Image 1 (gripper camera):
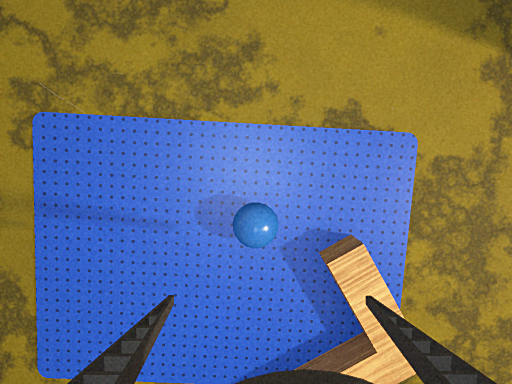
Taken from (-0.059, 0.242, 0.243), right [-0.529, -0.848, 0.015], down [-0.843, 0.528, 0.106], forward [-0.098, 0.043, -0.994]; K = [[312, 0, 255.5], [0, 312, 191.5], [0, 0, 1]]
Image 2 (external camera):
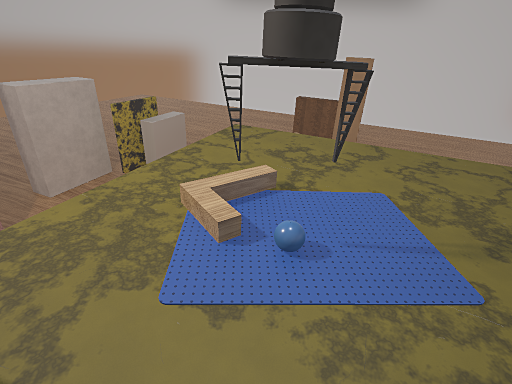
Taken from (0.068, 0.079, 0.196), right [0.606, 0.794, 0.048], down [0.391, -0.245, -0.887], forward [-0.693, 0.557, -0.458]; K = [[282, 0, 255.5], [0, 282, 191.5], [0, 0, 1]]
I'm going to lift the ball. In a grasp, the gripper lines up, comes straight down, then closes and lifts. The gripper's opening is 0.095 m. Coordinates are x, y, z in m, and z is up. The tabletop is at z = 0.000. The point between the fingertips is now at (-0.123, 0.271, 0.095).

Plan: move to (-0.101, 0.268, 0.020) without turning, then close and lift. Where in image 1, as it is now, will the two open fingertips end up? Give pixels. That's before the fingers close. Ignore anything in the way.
(186, 226) and (317, 227)

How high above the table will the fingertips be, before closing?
0.020 m

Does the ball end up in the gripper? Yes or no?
Yes

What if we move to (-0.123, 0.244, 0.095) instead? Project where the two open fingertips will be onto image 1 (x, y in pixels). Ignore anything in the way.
(220, 270) and (413, 271)

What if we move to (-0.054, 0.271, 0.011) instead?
(150, 173) and (278, 174)

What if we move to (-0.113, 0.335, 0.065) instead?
(86, 319) and (246, 319)
